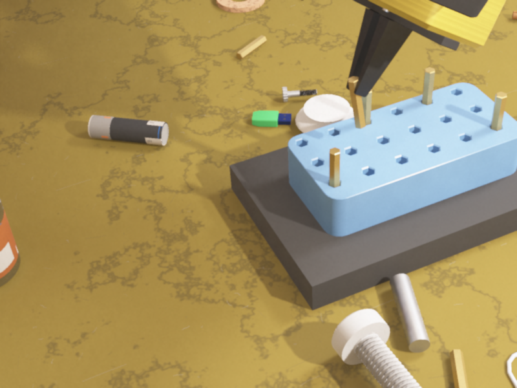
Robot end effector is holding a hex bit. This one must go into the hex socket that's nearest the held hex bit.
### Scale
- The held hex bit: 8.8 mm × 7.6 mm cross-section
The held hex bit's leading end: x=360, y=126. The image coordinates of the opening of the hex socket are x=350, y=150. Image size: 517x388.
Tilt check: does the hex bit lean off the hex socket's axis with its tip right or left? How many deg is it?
Right, 9°
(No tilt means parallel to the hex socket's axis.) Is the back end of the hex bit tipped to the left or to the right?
left
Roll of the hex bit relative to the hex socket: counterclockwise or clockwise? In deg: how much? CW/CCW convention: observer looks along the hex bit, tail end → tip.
Can't tell exactly from this view: somewhere between 16° clockwise and 17° counterclockwise. I'd look again from closer, or from another side.
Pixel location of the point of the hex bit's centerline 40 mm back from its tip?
x=353, y=79
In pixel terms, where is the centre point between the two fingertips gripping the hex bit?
x=355, y=93
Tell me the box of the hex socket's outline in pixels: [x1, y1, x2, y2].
[345, 147, 356, 154]
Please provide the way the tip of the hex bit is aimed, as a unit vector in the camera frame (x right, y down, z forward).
[0.20, 0.78, 0.60]
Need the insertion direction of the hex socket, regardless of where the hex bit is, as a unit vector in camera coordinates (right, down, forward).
[0.05, 0.74, 0.67]
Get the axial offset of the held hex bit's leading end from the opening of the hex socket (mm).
23.8 mm
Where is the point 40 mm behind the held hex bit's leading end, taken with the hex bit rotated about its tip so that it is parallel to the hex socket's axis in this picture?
x=362, y=81
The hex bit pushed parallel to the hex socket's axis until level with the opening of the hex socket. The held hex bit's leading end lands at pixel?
x=359, y=151
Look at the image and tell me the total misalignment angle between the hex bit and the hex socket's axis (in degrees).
9°
